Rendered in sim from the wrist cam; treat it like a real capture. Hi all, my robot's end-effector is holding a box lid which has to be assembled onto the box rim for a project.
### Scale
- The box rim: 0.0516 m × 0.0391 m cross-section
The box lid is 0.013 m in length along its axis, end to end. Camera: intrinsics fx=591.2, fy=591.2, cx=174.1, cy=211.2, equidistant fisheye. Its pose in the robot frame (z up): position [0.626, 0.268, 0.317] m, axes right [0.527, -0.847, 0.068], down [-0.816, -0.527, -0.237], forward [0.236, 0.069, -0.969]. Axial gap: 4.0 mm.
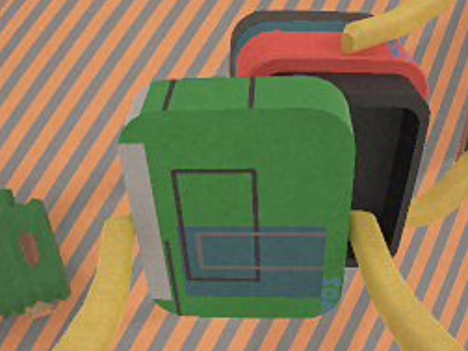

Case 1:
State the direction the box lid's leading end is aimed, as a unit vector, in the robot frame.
[0.78, 0.27, -0.57]
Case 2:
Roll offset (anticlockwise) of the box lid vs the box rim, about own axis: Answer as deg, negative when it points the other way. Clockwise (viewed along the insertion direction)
+5.1
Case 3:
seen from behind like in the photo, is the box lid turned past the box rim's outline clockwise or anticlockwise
anticlockwise
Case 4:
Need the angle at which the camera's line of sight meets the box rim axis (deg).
38.4
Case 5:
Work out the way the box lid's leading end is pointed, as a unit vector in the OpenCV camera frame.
[0.14, -0.64, 0.75]
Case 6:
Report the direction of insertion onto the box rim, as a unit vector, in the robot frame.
[0.69, 0.37, -0.62]
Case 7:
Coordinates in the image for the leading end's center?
[243, 190]
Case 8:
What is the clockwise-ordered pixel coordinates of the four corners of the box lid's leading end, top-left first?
[124, 80], [350, 74], [336, 279], [162, 277]
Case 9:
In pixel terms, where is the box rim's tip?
[339, 190]
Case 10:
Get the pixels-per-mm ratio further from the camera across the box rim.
3.3
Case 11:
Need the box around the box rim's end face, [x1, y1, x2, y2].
[253, 93, 434, 270]
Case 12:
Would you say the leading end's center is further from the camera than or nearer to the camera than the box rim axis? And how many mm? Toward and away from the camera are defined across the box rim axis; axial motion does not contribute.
10.0 mm nearer
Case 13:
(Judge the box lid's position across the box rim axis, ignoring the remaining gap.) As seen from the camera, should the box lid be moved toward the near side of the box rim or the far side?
far
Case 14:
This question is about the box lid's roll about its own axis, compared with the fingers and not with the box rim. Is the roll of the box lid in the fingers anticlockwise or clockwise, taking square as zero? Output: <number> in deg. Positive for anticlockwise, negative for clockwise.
+5.3
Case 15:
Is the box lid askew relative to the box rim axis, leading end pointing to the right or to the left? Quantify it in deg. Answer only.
8.3 degrees right
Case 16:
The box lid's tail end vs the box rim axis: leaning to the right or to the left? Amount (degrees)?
8.3 degrees left
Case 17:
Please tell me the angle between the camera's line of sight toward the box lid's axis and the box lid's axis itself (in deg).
38.2
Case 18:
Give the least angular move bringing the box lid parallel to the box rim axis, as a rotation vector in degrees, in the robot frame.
[2, 5, 6]
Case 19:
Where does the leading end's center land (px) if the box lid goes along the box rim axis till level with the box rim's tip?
[242, 180]
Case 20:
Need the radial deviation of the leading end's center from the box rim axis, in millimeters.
24.0
